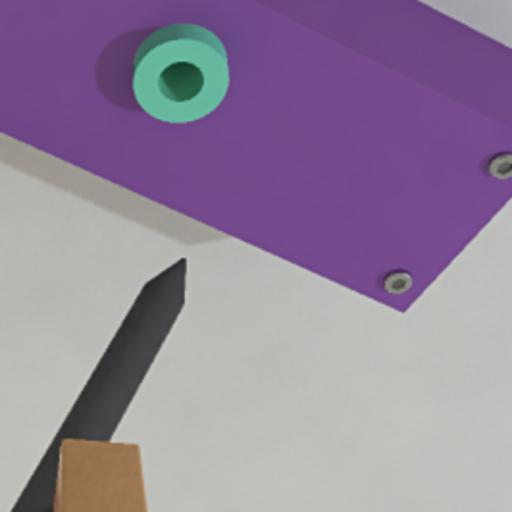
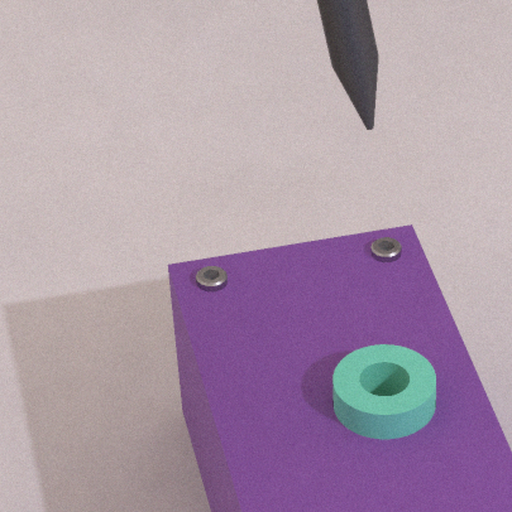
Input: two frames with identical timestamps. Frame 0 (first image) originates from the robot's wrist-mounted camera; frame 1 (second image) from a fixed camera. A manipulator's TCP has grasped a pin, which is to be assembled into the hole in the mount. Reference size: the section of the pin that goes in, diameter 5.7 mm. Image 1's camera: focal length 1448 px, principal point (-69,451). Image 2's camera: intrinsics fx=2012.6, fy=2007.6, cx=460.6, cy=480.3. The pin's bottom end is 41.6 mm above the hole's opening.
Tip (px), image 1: (183,260)
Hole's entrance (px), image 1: (180,81)
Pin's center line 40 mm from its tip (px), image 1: (73,453)
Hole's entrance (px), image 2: (384,379)
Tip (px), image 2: (370,128)
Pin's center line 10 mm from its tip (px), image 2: (352,49)
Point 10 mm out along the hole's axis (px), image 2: (384,323)
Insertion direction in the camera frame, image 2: [-0.03, 0.70, 0.72]
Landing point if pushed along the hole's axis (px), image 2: (372,380)
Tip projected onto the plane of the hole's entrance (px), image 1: (173,90)
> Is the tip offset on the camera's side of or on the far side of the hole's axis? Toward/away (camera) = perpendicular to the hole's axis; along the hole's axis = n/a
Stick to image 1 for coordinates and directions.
Far side
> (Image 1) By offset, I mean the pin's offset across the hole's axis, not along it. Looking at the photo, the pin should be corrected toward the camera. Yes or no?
Yes
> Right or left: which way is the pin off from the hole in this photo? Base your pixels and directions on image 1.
It's off to the left.
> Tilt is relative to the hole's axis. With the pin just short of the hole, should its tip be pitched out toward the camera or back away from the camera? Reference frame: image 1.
Out toward the camera
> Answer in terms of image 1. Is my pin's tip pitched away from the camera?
Yes.
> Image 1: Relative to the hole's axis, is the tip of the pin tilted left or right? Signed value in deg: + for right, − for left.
20
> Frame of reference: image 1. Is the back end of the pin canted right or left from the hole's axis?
Left
